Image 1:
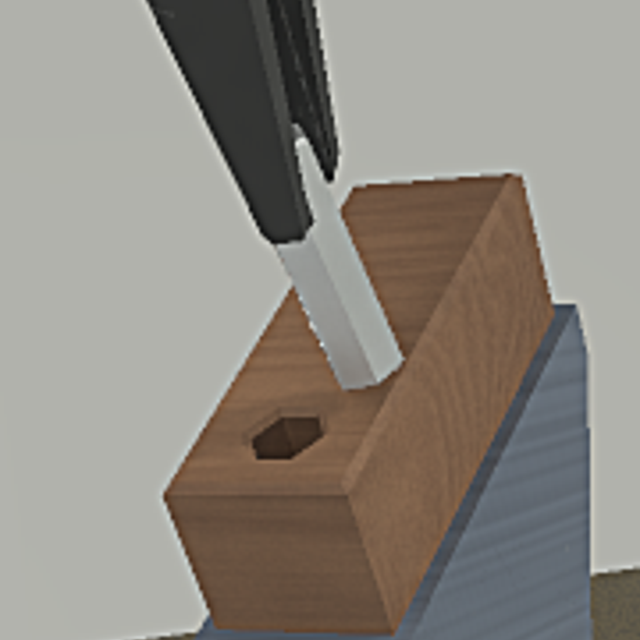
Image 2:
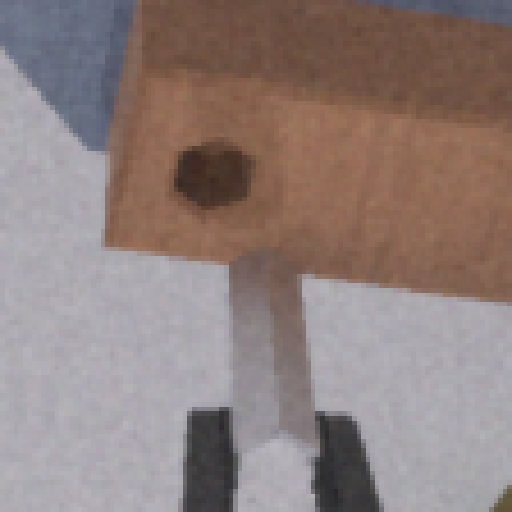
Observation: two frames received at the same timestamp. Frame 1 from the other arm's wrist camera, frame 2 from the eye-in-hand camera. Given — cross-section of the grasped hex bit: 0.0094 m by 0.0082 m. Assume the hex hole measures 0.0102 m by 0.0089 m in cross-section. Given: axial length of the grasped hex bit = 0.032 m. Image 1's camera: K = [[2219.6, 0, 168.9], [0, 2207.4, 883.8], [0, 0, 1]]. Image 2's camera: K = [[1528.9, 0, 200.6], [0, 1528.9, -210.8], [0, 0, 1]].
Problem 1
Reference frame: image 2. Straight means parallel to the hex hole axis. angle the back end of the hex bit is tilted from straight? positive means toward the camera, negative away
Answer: +6.1°
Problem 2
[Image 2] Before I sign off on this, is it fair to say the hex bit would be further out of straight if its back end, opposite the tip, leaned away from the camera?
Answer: No
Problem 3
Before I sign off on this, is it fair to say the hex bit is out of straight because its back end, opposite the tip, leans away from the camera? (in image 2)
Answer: No
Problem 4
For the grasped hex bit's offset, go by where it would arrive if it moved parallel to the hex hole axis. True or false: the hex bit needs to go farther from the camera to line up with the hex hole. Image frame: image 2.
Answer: False
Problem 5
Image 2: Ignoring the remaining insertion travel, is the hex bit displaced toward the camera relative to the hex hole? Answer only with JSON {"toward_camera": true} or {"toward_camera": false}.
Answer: {"toward_camera": false}
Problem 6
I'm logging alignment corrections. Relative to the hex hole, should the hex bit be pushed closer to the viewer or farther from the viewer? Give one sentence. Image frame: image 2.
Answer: It should be pushed closer to the viewer.
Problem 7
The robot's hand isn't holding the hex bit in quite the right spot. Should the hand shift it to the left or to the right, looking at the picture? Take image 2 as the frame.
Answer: It should shift it to the left.
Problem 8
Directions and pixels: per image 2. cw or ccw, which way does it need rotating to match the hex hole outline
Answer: cw
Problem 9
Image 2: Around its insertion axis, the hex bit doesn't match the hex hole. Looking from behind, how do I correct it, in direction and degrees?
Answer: Clockwise by 6.6°
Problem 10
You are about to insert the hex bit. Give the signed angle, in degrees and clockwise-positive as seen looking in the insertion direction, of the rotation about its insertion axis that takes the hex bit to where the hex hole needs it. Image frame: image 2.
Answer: +6.6°
